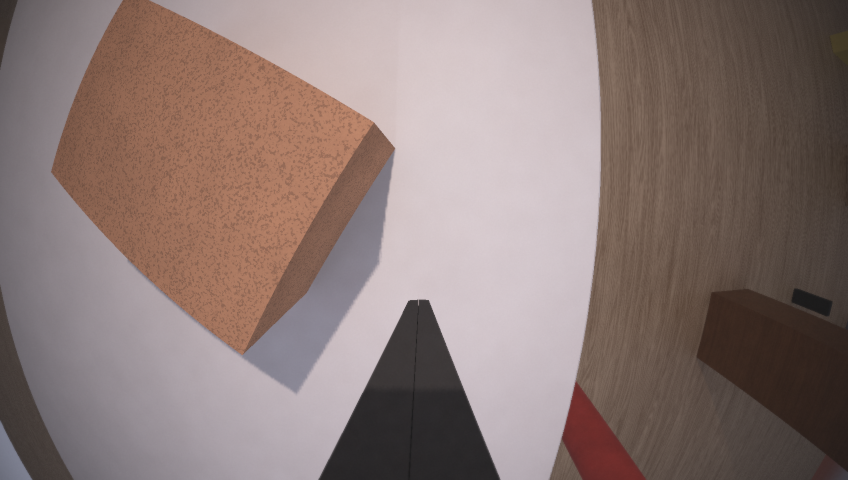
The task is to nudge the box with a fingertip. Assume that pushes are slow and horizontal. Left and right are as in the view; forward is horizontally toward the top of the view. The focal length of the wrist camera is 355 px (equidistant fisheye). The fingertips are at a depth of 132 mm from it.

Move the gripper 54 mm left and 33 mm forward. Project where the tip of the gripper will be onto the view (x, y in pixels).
[276, 218]

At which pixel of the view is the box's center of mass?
[210, 152]

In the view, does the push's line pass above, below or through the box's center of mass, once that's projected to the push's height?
Through it

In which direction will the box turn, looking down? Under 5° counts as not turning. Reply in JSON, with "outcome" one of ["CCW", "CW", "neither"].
{"outcome": "neither"}

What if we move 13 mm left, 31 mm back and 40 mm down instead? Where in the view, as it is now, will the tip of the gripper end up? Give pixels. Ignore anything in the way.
[395, 334]

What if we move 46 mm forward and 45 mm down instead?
[420, 182]

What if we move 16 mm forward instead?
[418, 263]
